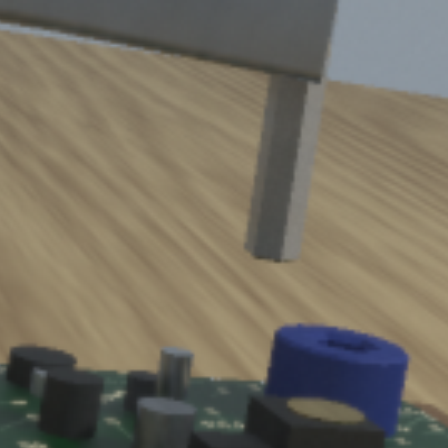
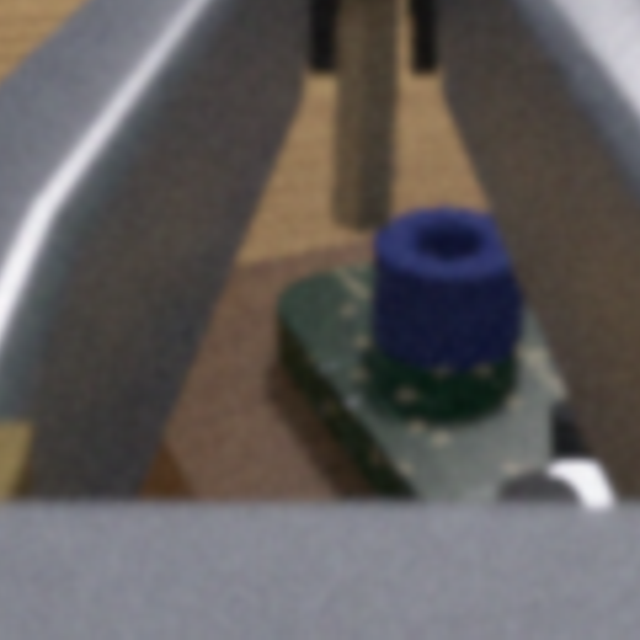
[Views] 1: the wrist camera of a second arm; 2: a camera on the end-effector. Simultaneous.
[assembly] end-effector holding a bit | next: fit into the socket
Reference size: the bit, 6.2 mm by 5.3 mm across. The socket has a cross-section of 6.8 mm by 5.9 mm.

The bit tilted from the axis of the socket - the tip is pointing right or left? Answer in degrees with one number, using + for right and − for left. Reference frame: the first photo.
+1

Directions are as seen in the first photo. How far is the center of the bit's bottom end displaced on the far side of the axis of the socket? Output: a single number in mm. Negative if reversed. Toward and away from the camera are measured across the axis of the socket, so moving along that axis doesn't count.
+7.8
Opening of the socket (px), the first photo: [342, 341]
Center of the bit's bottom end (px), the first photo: [270, 257]
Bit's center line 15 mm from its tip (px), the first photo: [291, 120]
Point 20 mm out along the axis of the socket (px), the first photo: [376, 154]
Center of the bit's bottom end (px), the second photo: [363, 219]
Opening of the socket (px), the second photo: [448, 240]
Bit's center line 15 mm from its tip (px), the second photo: [368, 55]
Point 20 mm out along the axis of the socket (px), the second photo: [451, 30]
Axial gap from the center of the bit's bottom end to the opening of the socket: 6.1 mm
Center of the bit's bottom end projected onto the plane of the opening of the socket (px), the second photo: [362, 286]
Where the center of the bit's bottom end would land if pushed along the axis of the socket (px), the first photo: [261, 311]
